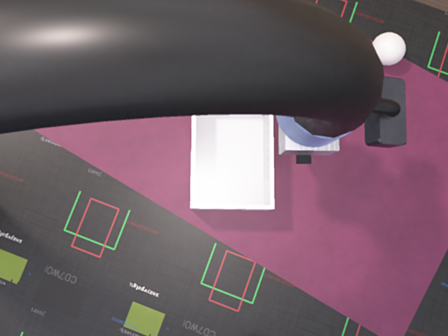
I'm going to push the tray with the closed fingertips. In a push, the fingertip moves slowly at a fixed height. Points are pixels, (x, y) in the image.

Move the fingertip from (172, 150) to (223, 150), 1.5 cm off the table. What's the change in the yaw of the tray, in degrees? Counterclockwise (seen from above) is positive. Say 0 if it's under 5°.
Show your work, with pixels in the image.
In the image, it goes mostly right.
The center of mass is at (230, 151).
The push's line passes through the center of mass.
Pushing right, through the center of mass, slides it with almost no turn.
Answer: 0
